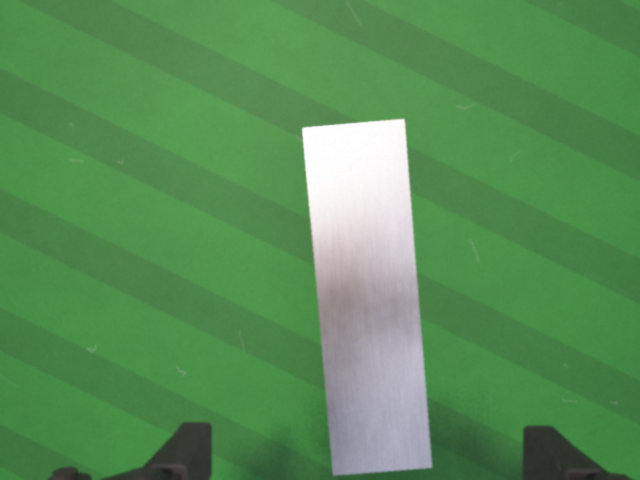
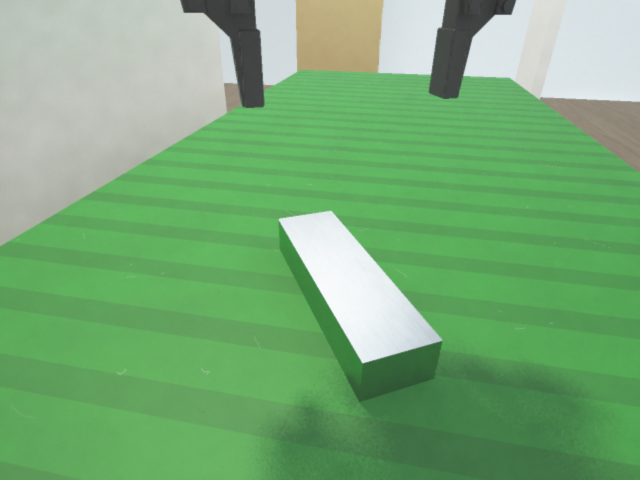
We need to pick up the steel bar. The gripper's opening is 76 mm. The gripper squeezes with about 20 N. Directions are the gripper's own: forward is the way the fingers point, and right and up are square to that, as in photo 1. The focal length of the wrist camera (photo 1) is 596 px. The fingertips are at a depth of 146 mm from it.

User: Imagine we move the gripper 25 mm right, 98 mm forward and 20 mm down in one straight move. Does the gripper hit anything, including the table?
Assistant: No.

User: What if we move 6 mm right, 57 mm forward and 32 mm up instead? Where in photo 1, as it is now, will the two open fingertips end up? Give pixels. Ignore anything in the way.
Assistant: (262, 292) and (486, 293)

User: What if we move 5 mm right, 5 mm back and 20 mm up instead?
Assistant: (231, 375) and (554, 378)
